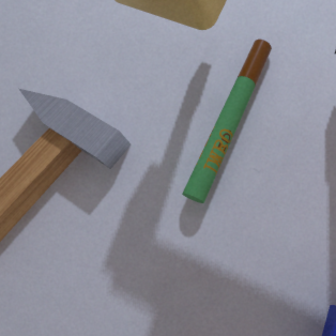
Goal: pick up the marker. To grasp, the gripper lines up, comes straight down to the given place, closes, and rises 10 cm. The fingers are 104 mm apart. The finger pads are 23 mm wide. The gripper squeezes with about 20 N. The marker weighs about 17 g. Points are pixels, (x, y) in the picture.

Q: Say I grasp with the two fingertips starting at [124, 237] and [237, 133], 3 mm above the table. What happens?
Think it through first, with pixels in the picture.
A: Way in: a finger hits the marker at [227, 116].
Answer: A finger hits the marker on the way in.
